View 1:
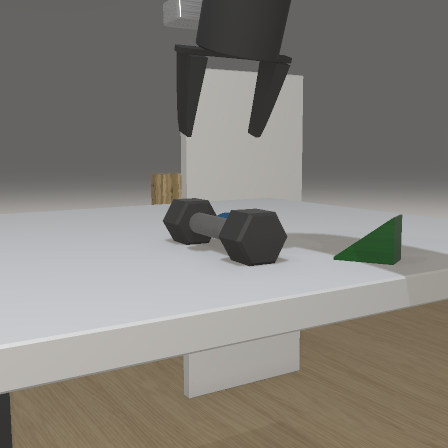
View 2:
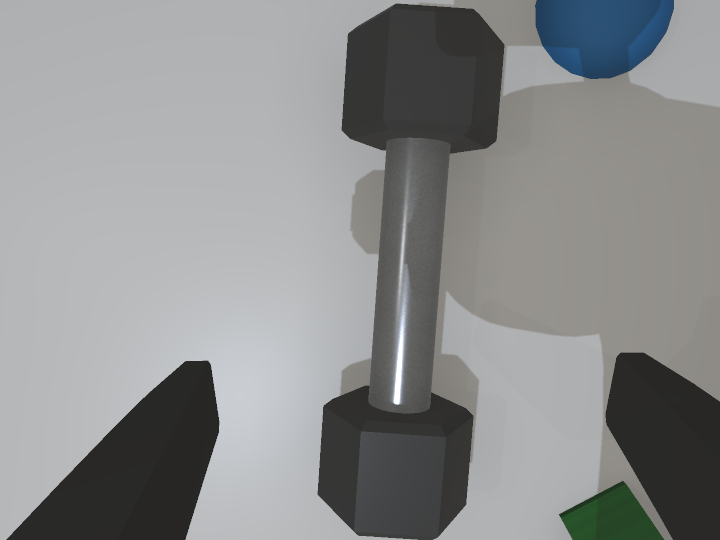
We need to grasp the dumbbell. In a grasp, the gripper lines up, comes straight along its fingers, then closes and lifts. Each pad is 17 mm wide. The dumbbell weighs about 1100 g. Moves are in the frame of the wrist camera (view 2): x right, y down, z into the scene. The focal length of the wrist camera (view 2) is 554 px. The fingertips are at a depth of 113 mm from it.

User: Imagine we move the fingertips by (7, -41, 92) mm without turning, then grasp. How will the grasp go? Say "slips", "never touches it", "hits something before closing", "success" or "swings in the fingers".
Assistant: slips

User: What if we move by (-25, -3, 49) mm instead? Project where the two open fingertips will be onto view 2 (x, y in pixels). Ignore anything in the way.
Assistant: (173, 345) and (449, 340)

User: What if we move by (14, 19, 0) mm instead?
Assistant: (283, 487) and (678, 480)

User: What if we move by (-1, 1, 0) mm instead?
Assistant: (210, 399) and (606, 392)

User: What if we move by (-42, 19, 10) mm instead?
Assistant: (39, 466) and (401, 459)
